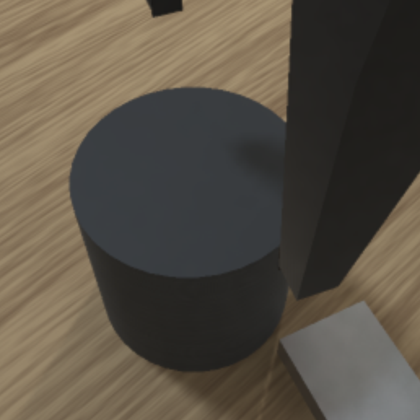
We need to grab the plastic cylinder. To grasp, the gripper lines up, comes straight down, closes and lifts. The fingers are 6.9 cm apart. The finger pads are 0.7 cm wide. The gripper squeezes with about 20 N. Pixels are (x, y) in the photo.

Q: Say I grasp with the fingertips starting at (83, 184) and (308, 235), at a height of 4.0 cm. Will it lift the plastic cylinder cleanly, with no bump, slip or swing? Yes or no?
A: Yes
